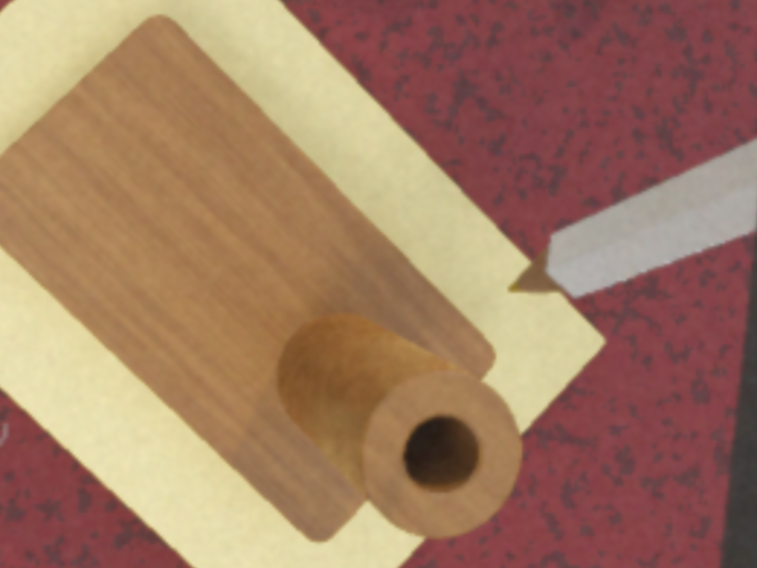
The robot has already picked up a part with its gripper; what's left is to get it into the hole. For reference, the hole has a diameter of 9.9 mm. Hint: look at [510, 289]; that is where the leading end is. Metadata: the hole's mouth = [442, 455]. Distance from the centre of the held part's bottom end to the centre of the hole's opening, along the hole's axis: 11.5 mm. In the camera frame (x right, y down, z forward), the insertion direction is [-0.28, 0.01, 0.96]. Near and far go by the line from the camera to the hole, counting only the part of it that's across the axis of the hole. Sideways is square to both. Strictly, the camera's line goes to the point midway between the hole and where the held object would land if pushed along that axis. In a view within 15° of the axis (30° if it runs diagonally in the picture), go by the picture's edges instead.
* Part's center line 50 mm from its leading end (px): [736, 194]
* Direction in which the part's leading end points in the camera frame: [-0.43, 0.27, 0.86]
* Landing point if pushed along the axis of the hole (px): [485, 281]
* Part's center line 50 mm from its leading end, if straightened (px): [665, 338]
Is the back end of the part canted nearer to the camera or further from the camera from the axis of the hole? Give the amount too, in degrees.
Further, 1°
